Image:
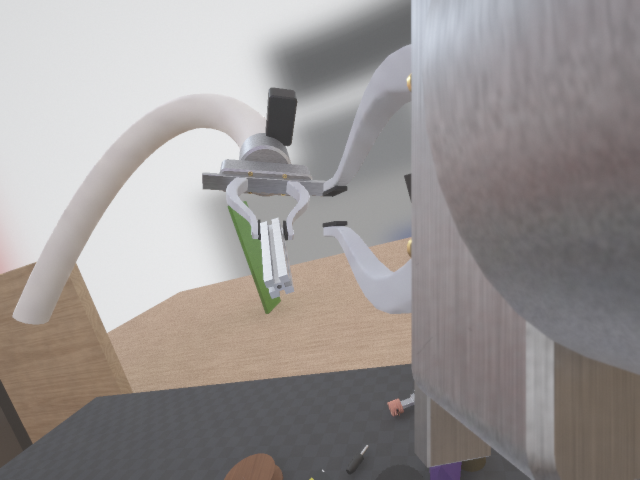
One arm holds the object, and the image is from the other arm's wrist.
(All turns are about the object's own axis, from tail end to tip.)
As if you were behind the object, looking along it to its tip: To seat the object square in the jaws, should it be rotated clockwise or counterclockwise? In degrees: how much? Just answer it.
Counterclockwise, 22.9 degrees
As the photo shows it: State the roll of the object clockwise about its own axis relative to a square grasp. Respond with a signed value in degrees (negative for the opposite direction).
-22.9
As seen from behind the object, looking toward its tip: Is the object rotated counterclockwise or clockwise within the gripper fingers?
Clockwise
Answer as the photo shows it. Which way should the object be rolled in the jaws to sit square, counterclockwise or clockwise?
Clockwise
